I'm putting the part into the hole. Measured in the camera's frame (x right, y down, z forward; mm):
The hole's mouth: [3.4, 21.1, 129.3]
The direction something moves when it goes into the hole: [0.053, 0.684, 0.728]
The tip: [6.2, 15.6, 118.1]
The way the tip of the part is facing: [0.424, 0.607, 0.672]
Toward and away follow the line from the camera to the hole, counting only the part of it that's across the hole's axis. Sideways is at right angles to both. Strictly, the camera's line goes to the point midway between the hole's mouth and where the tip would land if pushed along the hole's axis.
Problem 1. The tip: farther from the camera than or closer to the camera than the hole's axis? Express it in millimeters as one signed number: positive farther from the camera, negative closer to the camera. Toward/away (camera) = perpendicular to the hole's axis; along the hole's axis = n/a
-3.7

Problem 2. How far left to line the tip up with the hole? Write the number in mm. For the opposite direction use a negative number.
3.4

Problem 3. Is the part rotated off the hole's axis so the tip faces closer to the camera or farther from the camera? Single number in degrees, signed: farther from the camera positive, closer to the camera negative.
1

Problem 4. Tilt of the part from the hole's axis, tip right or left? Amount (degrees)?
22° right
